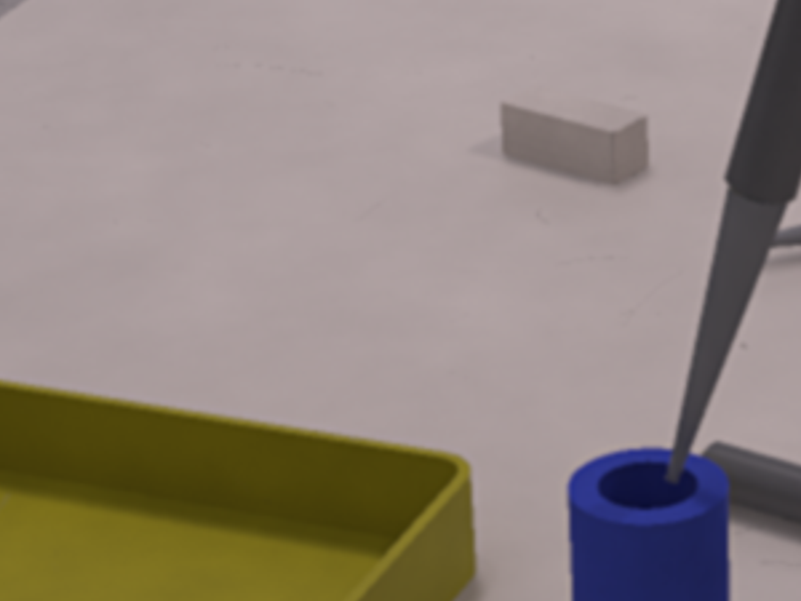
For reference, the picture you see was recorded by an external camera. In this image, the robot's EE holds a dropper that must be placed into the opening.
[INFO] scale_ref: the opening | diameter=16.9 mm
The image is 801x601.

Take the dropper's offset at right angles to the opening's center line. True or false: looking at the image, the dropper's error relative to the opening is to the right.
True
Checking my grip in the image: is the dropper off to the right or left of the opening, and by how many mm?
Right, 4 mm
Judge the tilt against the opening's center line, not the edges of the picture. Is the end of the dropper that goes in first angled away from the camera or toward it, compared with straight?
toward
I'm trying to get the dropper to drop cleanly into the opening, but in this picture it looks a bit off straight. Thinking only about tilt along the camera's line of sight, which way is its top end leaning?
Away from the camera
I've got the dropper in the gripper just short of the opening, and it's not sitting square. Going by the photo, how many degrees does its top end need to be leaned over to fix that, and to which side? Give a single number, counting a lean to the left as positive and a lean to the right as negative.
16.6°
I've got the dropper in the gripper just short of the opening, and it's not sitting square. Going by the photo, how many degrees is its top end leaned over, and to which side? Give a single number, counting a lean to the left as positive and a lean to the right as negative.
-16.6°
